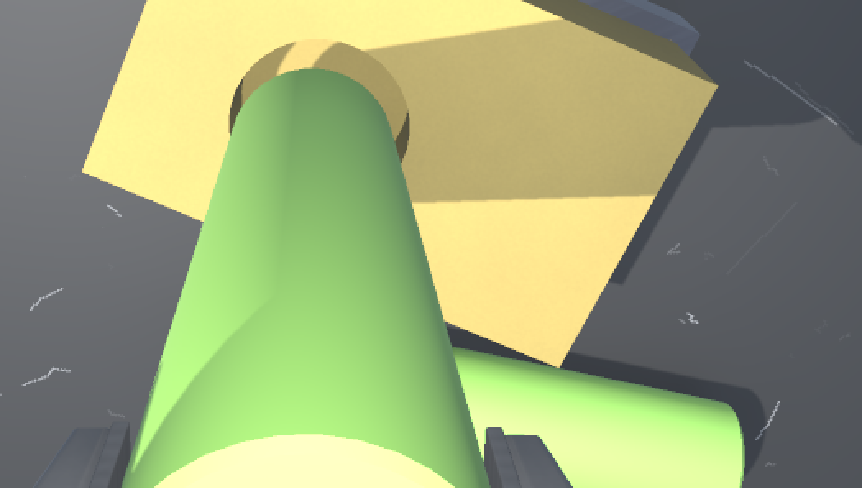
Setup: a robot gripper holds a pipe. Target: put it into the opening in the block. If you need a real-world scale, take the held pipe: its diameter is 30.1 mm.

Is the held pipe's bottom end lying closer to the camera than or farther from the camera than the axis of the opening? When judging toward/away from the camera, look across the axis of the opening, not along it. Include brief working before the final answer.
Tip at (311, 148), opening at (318, 127)
Gap along the axis ≈ 10.2 mm
Pushed straight in, it lands at (315, 130)
Its miss has a component of 3.4 px farther from the camera
Scale that way ≈ 4.87 px/mm
Offset = 3.4 / 4.87 = 0.7 mm
Answer: farther
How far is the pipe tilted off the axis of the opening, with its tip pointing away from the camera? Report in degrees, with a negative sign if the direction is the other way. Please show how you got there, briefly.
Tip at (311, 148)
50 mm back along its center line: (310, 240)
If it were straight, that would be at (286, 269)
The difference has a component of 32.5 px closer to the camera
At about 6.46 px/mm, that's 32.5 / 6.46 = 5.0 mm
Its back end leans asin(5.0 / 50) = 6° that way, so its tip points farther from the camera
Answer: 6
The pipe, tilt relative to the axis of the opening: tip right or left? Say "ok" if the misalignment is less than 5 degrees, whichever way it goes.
ok
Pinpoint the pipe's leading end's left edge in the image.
(231, 132)
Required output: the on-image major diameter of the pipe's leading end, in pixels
162 px
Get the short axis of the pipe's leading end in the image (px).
156 px
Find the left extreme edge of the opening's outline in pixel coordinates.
(230, 109)
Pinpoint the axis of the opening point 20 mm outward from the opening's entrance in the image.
(311, 164)
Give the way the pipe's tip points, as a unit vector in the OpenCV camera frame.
[-0.01, -0.21, 0.98]
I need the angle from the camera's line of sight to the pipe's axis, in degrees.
15 degrees
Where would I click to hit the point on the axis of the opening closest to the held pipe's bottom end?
(315, 145)
